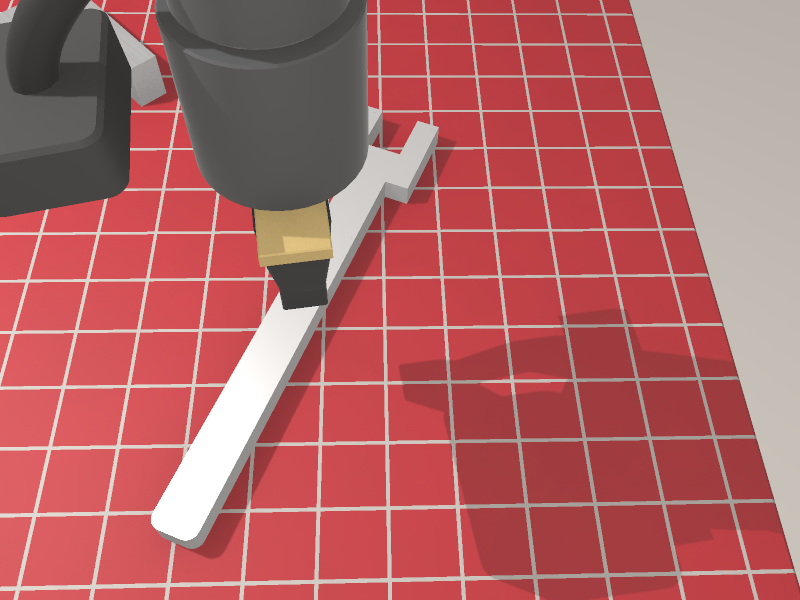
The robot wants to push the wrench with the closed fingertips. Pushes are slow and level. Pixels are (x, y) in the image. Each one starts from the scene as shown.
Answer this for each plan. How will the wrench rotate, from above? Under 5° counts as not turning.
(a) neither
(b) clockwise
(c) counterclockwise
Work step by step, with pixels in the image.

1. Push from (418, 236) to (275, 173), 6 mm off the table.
Center of mass: (315, 277)
Looking along the push, its line passes 52 mm right of the center of mass.
Pushing on the right turns it counterclockwise.
Answer: c

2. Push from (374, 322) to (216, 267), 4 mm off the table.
Center of mass: (315, 277)
Looking along the push, its line passes 13 mm left of the center of mass.
Pushing on the left turns it clockwise.
Answer: b

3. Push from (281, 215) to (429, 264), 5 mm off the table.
Center of mass: (315, 277)
Looking along the push, its line passes 33 mm left of the center of mass.
Pushing on the left turns it clockwise.
Answer: b

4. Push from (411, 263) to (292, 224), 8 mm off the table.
Center of mass: (315, 277)
Looking along the push, its line passes 27 mm right of the center of mass.
Pushing on the right turns it counterclockwise.
Answer: c

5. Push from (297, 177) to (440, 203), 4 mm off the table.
Center of mass: (315, 277)
Looking along the push, its line passes 68 mm left of the center of mass.
Pushing on the left turns it clockwise.
Answer: b

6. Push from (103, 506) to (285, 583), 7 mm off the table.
Center of mass: (315, 277)
Looking along the push, its line passes 149 mm right of the center of mass.
Pushing on the right turns it counterclockwise.
Answer: c

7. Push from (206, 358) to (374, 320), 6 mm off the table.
Center of mass: (315, 277)
Looking along the push, its line passes 34 mm right of the center of mass.
Pushing on the right turns it counterclockwise.
Answer: c
